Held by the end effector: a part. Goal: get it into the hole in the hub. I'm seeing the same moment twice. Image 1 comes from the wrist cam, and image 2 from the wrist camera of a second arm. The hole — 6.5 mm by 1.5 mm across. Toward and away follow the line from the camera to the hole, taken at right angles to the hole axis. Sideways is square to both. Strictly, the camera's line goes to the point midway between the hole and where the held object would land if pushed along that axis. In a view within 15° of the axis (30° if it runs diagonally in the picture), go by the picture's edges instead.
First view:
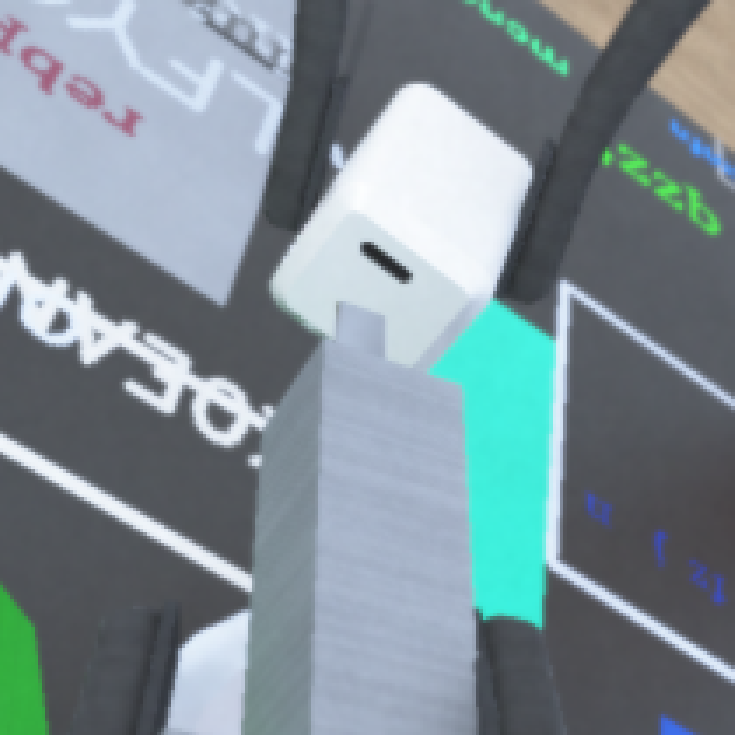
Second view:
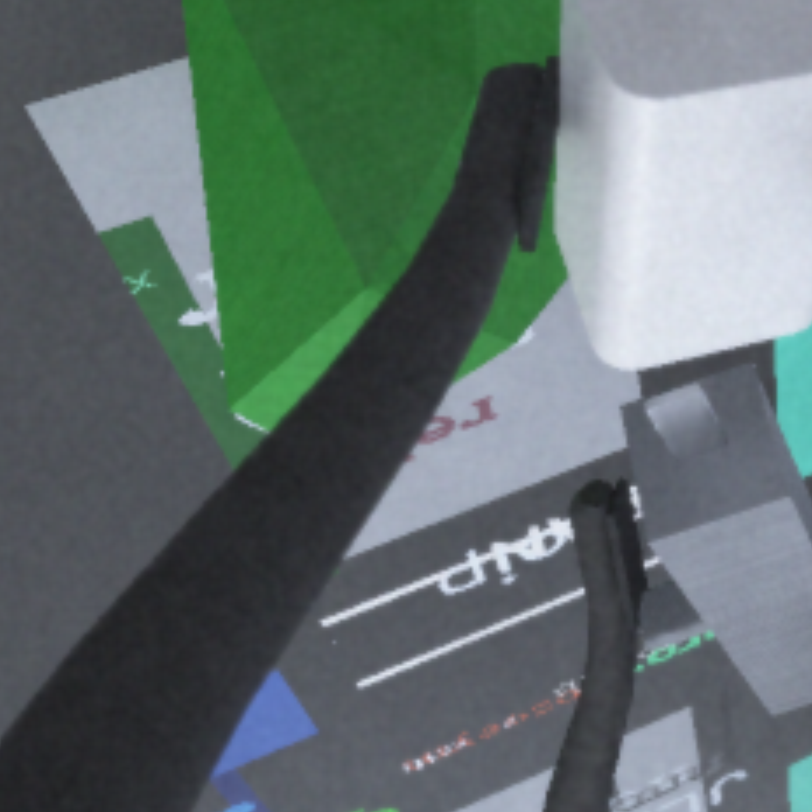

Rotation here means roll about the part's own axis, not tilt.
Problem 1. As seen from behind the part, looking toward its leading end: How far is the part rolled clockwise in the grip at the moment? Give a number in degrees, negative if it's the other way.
24
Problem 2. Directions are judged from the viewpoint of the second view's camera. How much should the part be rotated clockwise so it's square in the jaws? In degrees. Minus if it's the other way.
24
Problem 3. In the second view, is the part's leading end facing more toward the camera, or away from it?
Toward
